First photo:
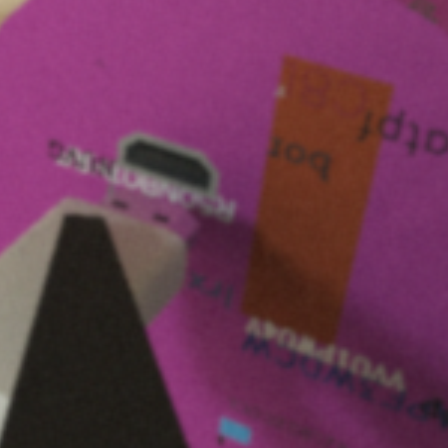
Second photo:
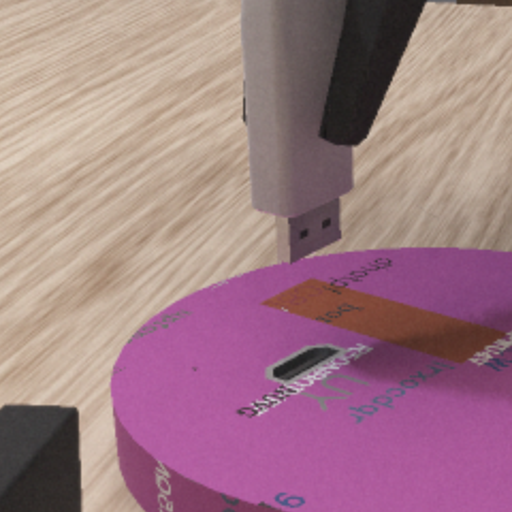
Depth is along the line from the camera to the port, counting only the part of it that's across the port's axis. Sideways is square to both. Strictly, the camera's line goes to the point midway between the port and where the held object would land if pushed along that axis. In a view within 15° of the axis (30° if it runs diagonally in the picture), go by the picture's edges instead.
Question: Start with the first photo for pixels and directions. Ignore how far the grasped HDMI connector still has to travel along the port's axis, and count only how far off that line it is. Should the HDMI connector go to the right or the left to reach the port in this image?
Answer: The left
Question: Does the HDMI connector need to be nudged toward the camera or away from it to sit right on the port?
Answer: Away from it
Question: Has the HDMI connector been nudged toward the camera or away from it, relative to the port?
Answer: Toward it
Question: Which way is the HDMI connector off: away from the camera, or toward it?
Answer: toward
